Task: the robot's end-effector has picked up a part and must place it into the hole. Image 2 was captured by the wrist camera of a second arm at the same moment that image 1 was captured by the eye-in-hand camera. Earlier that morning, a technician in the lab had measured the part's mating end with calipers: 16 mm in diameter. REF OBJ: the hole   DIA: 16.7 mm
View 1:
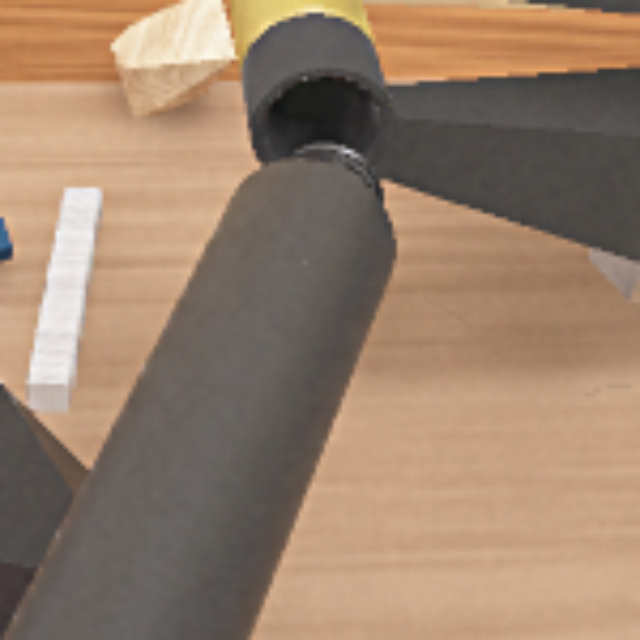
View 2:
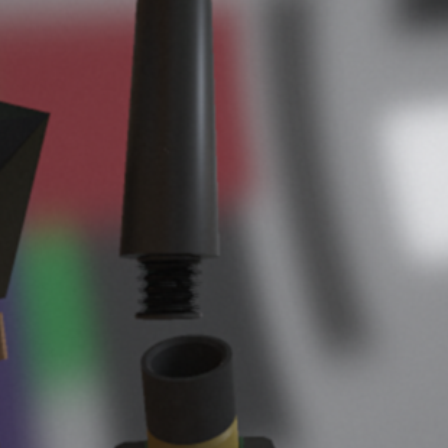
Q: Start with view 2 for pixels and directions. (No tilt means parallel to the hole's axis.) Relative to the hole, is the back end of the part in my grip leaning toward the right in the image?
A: Yes
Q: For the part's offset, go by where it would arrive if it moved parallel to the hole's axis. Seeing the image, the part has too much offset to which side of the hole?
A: The left
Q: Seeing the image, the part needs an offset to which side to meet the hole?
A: The right
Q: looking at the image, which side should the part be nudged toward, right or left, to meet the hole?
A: right
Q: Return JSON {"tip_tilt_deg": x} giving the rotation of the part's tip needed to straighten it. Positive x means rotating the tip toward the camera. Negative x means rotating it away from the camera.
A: {"tip_tilt_deg": -22}
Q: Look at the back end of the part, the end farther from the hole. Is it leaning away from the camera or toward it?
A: Away
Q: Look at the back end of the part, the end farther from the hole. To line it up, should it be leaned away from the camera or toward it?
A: Toward it
